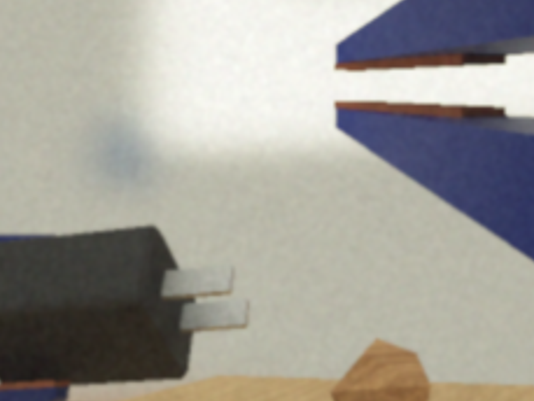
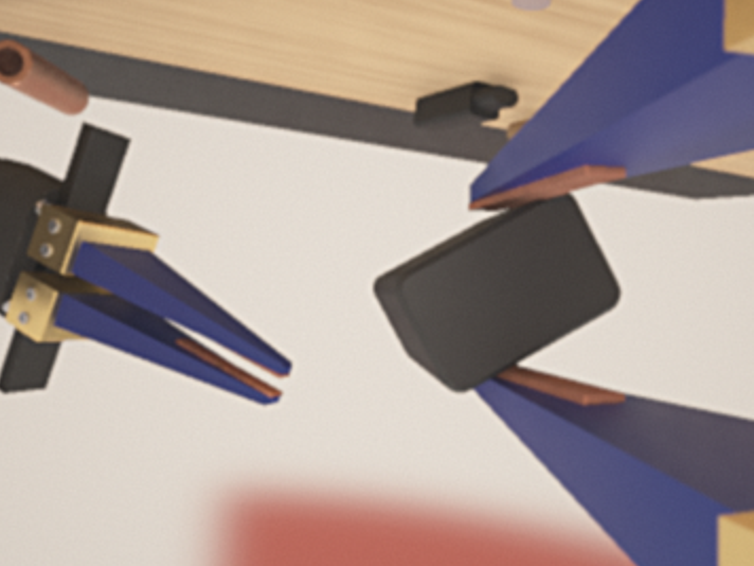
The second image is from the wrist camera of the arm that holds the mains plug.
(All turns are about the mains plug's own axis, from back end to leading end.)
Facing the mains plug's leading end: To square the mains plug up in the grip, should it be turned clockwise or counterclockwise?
Counterclockwise
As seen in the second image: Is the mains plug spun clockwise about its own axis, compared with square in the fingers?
No
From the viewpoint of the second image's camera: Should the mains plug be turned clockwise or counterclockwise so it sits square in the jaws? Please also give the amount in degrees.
Clockwise, 28°
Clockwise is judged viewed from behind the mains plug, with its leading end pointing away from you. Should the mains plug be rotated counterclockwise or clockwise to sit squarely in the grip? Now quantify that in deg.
Clockwise, 28°
